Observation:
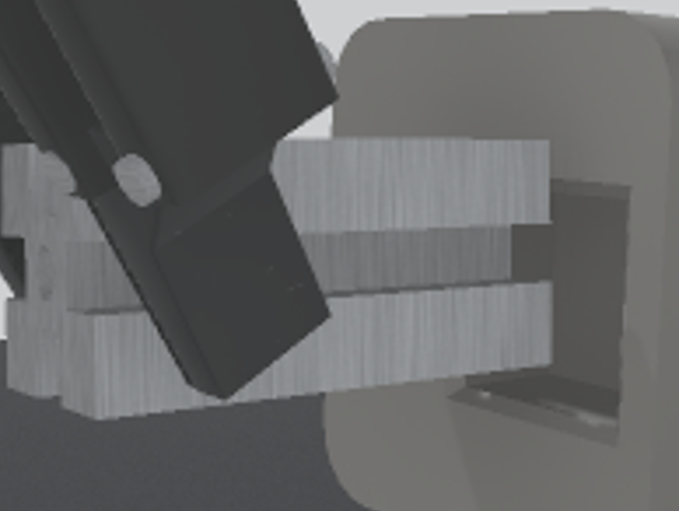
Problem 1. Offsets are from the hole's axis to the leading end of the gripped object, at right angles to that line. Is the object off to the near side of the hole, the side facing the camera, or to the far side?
far
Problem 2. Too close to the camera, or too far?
Too far.
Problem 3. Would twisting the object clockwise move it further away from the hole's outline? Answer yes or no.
No
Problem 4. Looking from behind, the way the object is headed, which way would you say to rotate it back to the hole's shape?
Clockwise.
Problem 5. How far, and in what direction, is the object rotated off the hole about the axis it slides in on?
4 degrees counterclockwise
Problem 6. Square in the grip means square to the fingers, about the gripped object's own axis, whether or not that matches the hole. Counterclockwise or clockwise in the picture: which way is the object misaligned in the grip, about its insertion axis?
counterclockwise
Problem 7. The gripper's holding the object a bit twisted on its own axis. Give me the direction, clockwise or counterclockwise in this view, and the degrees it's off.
Counterclockwise, 4°
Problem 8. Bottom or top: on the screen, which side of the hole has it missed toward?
top
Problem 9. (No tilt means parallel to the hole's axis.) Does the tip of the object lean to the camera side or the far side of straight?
It leans to the camera side, by 5°.
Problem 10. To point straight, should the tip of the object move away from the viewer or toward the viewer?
away
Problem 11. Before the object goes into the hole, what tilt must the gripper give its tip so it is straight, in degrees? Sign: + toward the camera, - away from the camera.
-5°
